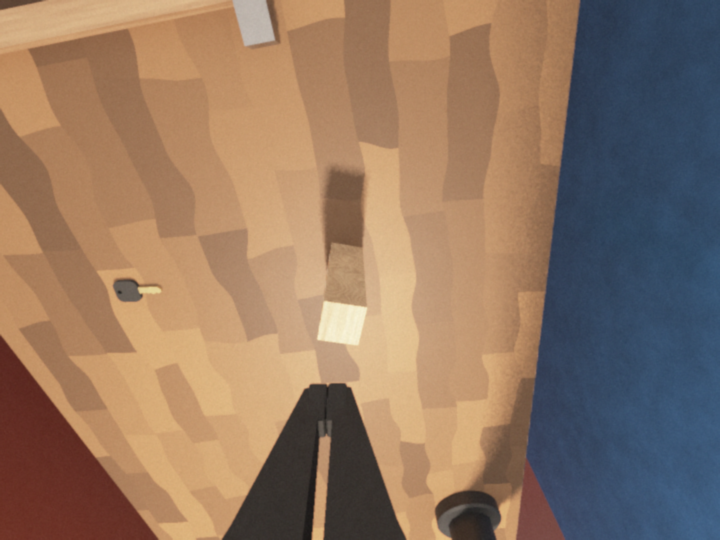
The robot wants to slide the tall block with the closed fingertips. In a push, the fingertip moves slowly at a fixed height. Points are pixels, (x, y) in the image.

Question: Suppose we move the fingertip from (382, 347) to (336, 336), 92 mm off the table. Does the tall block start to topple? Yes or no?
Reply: Yes
